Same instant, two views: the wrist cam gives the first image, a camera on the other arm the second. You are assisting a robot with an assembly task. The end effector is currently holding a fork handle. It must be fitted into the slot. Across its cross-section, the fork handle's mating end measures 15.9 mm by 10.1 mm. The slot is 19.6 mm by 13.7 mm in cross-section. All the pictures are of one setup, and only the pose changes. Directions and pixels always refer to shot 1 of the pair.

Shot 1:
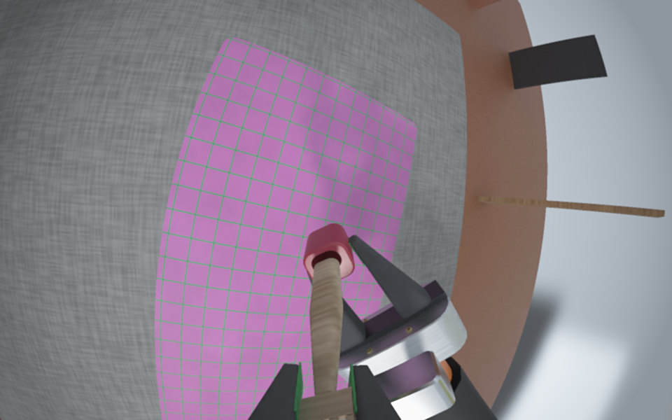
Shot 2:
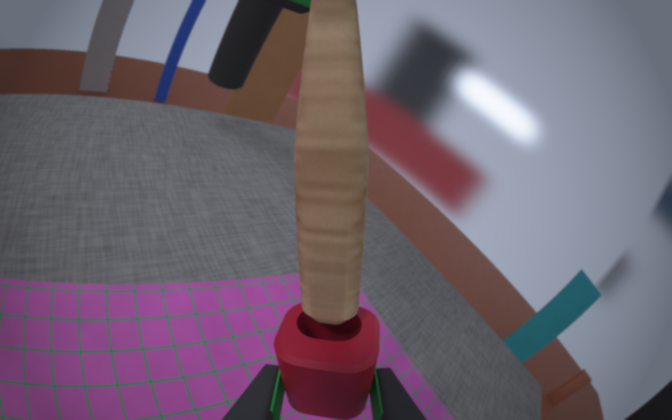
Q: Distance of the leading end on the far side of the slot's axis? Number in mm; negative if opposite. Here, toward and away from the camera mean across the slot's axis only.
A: -0.1

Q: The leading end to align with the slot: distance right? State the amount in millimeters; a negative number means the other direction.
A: -0.2

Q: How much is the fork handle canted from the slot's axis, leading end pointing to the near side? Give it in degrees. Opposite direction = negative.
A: 0

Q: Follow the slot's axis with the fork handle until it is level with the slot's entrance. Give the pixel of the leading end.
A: (326, 262)

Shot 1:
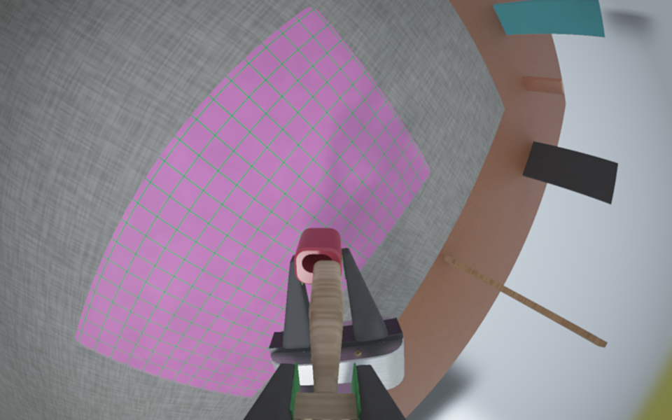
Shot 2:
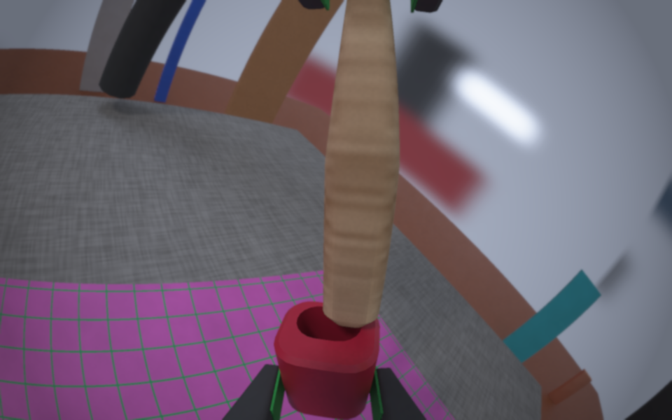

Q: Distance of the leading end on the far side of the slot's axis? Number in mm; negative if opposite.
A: -0.9

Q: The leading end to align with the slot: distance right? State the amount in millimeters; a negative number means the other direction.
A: -6.1

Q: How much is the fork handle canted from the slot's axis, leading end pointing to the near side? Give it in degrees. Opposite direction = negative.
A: -1

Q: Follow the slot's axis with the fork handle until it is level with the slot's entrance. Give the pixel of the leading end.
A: (327, 263)

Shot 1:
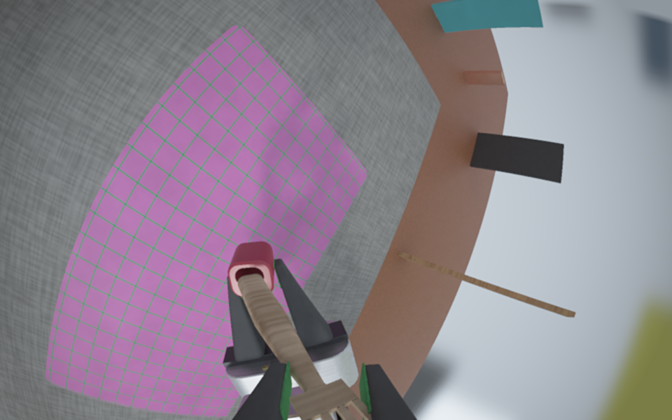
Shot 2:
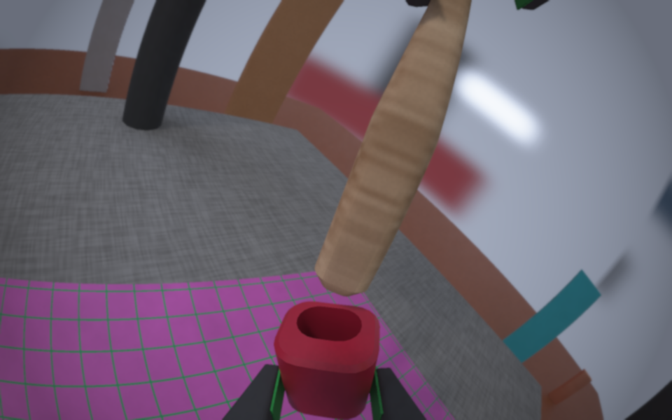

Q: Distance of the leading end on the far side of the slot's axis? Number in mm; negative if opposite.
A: -4.2

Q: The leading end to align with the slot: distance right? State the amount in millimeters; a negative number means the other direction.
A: -0.2

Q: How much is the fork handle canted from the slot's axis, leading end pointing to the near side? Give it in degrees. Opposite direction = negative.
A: -8

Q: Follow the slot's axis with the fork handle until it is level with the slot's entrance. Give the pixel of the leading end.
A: (250, 271)
